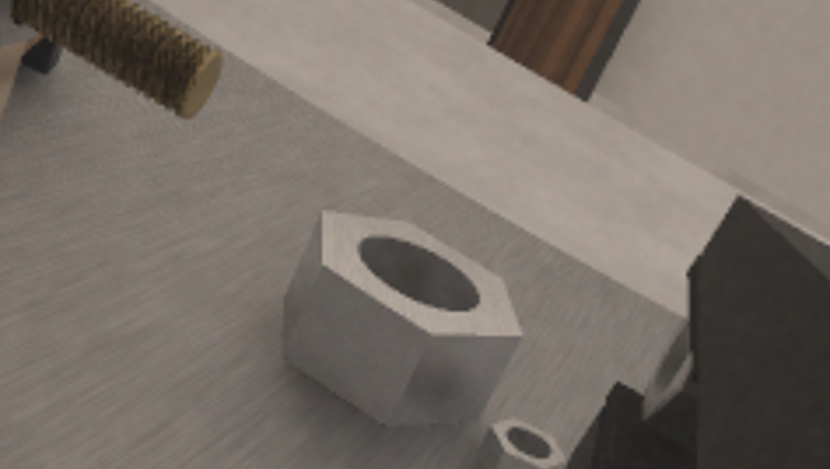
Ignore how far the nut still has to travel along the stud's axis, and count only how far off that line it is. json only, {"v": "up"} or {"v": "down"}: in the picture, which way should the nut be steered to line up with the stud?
{"v": "up"}
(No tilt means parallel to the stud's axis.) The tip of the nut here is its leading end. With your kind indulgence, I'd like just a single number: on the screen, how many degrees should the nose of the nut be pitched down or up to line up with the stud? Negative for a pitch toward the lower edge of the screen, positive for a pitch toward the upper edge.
-4°
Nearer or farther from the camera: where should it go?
farther
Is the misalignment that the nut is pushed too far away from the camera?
No
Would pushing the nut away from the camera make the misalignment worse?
No
